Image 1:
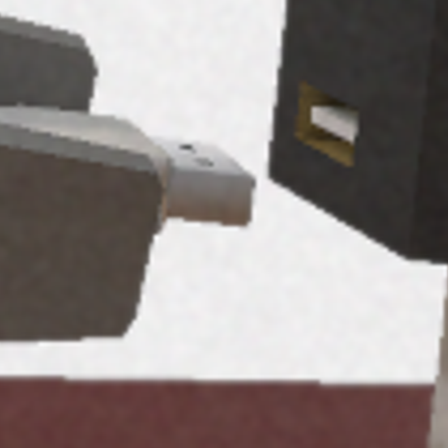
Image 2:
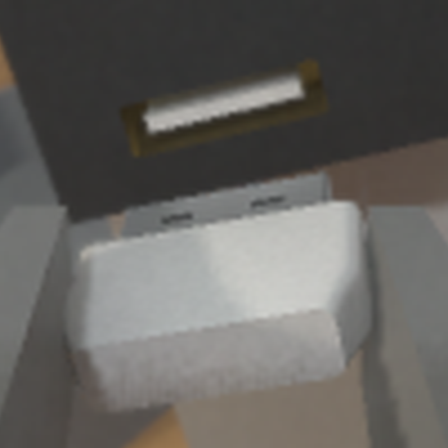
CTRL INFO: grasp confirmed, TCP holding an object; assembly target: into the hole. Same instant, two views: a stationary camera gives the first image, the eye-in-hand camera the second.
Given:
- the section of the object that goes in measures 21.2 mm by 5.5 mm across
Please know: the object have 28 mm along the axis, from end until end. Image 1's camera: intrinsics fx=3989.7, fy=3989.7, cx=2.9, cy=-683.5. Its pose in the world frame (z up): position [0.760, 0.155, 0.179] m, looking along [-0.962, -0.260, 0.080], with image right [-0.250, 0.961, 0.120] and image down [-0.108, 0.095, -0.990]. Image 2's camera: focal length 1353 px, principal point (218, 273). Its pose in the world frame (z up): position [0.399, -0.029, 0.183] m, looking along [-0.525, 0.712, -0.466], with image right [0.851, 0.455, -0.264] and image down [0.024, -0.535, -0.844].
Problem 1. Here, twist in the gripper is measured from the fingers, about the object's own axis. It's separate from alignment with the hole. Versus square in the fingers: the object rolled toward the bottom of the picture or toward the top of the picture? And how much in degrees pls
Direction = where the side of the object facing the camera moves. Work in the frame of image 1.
14° up
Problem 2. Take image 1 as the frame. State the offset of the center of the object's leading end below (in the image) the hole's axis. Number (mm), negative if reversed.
7.5
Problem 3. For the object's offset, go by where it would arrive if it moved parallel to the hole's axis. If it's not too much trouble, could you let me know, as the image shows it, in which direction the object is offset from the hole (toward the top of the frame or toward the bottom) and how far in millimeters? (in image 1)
Toward the bottom of the frame, 7.5 mm
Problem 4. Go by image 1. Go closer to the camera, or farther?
Closer.
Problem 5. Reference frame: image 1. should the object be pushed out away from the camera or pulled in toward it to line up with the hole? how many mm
pulled in toward the camera, 1.8 mm
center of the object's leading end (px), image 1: (233, 185)
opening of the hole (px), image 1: (325, 123)
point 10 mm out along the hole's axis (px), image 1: (237, 114)
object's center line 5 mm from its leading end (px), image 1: (188, 179)
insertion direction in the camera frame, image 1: [0.97, 0.13, 0.19]
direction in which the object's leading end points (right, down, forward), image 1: [0.98, 0.14, 0.14]
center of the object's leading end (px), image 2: (231, 213)
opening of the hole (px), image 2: (223, 109)
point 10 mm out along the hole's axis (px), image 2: (220, 148)
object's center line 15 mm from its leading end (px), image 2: (220, 285)
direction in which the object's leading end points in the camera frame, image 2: [0.08, -0.49, 0.87]
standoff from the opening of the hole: 9.4 mm
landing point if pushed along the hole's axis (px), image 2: (233, 174)
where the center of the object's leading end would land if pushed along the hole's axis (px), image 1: (315, 192)
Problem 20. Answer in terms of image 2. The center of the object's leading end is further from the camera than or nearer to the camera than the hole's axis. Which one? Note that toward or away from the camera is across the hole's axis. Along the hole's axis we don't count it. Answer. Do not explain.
further
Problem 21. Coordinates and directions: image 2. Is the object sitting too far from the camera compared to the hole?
Yes
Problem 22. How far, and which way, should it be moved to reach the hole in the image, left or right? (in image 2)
1.5 mm left
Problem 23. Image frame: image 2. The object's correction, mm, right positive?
-1.5 mm
